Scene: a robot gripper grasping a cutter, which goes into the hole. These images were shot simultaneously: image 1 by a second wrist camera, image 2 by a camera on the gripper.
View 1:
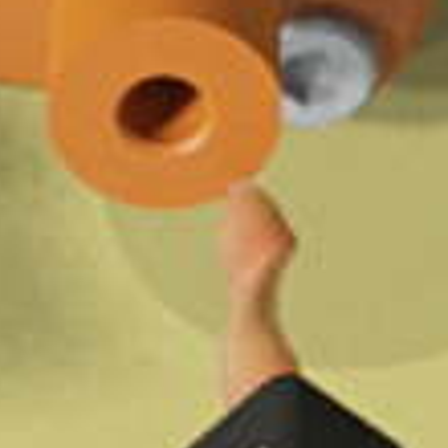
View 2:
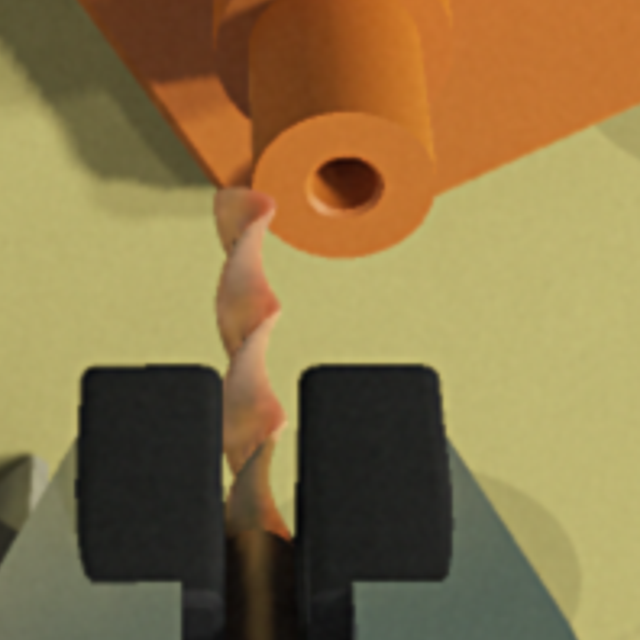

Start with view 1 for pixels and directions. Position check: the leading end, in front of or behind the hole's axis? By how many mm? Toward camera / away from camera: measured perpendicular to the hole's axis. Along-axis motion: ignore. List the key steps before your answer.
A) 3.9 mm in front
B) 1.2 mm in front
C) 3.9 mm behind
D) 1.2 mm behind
View 1: leading end at x=257, y=206, hole at x=165, y=115
View 2: leading end at x=244, y=199, hole at x=344, y=187
Let g be the gap along the axis, d the offset away from view 1's camera, and s the offset to the right in view 1
s ≈ 4.0 mm
In view 1 it looks 3.9 mm out along the axis: 0.58 g + 0.81 d - 0.02 s = 3.9
In view 2 it looks 0.3 mm out along the axis: 0.6 g - 0.64 d + 0.48 s = 0.3
Solving: g = 1.4 mm, d = 3.9 mm
So: C
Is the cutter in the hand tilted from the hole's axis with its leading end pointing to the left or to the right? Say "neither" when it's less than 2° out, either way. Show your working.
Leading end at x=257, y=206
10 mm back along its center line: x=261, y=352
If it were straight, that would be at x=261, y=353
The difference has a component of 0.7 px to the left
At about 24.34 px/mm, that's 0.7 / 24.34 = 0.0 mm
Its tail end leans asin(0.0 / 10) = 0° that way
So: neither
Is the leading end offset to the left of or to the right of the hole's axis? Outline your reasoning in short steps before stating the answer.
Leading end at x=257, y=206, hole at x=165, y=115
Gap along the axis ≈ 1.4 mm
Pushed straight in, it lands at x=257, y=187
Its miss has a component of 91.6 px to the right
Scale that way ≈ 23.05 px/mm
Offset = 91.6 / 23.05 = 4.0 mm
So: right
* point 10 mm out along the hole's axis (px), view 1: x=163, y=258
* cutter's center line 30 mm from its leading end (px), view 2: x=258, y=592
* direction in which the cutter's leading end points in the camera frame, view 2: [-0.02, -0.60, 0.80]
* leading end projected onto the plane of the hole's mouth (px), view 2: x=244, y=184
